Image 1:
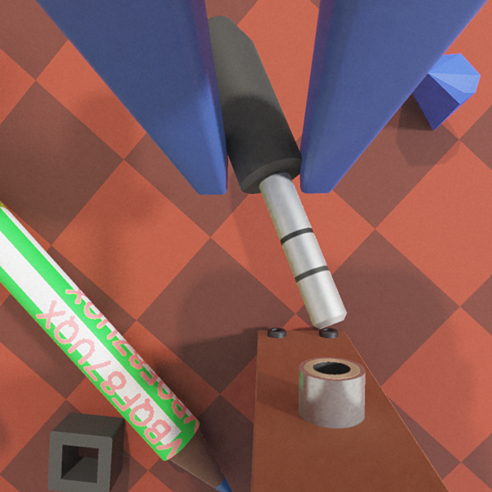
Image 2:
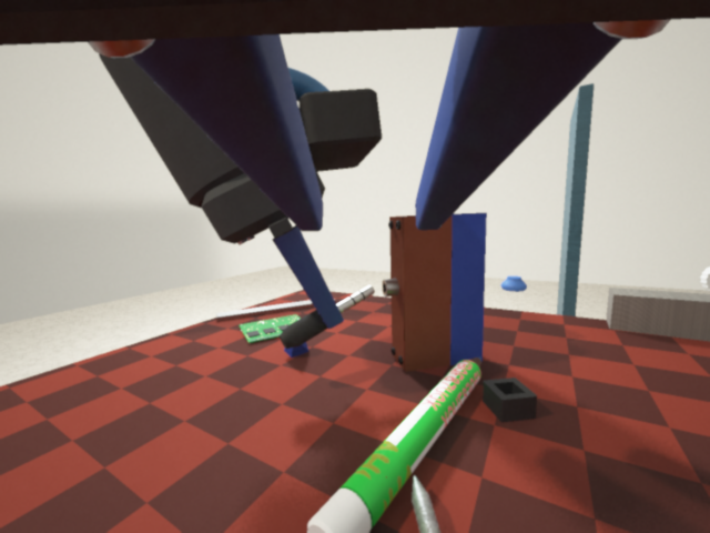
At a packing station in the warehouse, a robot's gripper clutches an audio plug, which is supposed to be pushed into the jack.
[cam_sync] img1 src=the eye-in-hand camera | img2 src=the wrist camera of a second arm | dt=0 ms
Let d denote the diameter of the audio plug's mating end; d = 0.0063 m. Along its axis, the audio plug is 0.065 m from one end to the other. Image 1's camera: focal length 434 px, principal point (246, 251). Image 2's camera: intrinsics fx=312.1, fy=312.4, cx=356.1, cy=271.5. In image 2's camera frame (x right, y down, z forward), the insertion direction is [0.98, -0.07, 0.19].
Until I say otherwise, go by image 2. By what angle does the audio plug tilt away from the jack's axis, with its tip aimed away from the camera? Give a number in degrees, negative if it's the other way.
16
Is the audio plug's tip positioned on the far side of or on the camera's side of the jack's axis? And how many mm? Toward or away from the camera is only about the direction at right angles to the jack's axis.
0.0 mm
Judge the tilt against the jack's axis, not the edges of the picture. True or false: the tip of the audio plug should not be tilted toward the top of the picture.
True
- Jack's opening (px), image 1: (331, 368)
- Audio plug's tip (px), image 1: (331, 324)
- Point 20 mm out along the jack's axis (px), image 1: (332, 256)
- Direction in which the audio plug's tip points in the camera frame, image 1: [0.33, 0.91, -0.24]
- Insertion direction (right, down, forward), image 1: [0.01, 1.00, 0.10]
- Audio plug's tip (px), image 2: (372, 289)
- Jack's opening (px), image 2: (384, 288)
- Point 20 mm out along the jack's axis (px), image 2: (354, 290)
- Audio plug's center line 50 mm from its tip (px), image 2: (306, 328)
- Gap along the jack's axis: 8.0 mm
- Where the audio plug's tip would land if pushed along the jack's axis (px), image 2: (384, 288)
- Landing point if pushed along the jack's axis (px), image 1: (331, 368)
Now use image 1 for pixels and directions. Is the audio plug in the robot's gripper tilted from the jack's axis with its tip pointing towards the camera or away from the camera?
Towards
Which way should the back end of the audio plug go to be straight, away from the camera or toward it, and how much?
Toward the camera, 16 degrees.
